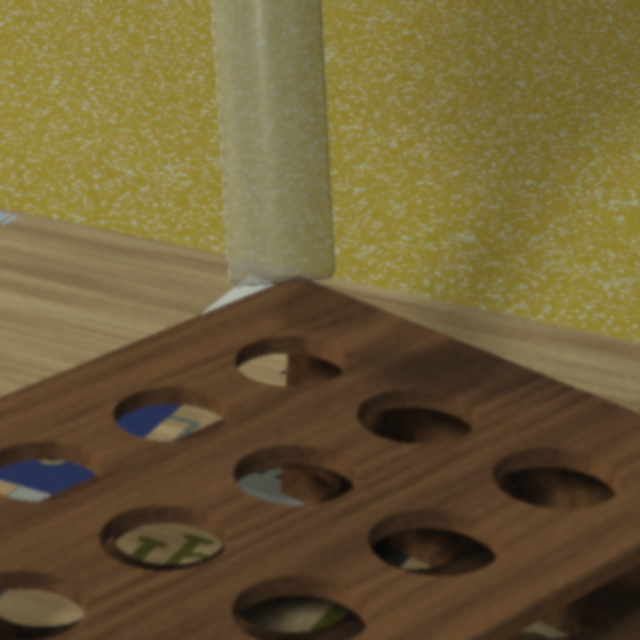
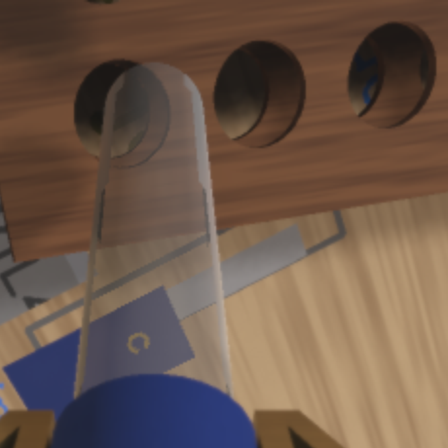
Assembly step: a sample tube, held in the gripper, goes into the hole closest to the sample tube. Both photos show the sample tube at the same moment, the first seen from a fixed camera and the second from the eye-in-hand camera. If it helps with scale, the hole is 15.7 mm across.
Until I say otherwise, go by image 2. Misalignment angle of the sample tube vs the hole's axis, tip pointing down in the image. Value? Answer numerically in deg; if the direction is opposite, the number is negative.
-21

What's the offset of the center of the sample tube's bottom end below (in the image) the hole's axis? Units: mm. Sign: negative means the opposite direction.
-1

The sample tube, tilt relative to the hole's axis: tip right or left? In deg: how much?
10° right
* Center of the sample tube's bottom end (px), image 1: (282, 282)
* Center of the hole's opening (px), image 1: (291, 360)
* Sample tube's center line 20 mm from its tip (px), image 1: (273, 129)
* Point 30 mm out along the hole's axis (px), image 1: (301, 152)
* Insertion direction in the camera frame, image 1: [0.04, 0.81, 0.58]
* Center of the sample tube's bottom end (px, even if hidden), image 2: (153, 113)
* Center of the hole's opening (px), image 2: (122, 115)
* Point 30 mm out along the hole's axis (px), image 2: (156, 123)
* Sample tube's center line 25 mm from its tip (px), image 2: (153, 203)
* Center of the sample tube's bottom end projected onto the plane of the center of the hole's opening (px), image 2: (139, 111)
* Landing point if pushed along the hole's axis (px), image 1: (278, 367)
